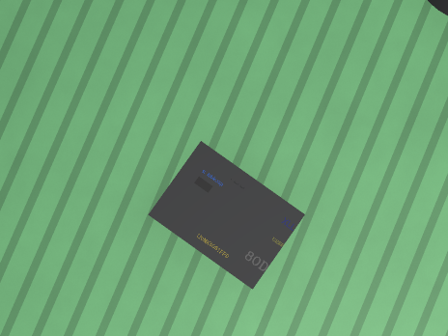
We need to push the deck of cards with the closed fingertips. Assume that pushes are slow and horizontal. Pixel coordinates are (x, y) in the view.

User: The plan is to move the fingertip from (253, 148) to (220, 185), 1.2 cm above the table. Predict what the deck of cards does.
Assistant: It slides, and turns counterclockwise by about 25° (seen from above).
